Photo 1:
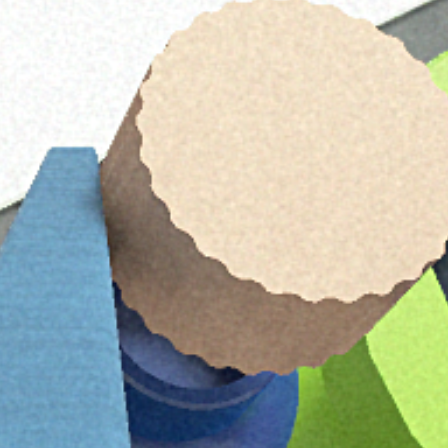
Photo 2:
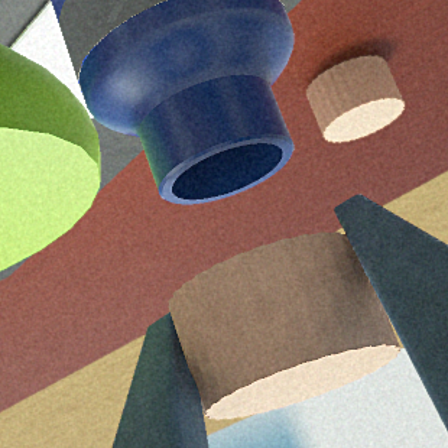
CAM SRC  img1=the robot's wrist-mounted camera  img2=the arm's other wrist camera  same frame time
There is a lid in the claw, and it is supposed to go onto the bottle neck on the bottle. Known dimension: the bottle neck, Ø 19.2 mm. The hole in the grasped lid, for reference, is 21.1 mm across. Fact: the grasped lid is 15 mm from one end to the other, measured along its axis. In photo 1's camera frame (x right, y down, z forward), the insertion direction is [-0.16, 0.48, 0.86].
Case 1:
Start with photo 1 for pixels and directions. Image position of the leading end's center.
(245, 226)
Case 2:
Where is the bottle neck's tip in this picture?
(190, 304)
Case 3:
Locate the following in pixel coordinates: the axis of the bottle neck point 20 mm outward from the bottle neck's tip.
(257, 209)
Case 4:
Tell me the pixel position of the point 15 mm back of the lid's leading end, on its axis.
(304, 142)
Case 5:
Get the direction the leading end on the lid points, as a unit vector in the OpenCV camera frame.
[-0.16, 0.48, 0.86]
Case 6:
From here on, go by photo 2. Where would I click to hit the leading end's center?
(262, 275)
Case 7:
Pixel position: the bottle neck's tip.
(227, 172)
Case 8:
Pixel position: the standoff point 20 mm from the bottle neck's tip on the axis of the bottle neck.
(278, 308)
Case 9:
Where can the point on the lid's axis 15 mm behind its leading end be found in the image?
(302, 383)
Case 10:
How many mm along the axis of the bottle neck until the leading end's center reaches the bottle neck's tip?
15 mm
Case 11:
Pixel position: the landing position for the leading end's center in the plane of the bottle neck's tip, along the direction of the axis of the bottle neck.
(225, 176)
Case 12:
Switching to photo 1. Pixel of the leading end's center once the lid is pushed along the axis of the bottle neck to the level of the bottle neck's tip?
(197, 295)
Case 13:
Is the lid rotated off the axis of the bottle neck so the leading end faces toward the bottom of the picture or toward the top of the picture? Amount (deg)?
0.0°
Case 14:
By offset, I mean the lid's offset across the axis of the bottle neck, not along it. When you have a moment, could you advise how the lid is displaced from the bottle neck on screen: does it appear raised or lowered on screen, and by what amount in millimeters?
Raised, 1 mm
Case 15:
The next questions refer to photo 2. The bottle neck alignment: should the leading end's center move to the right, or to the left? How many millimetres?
0 mm
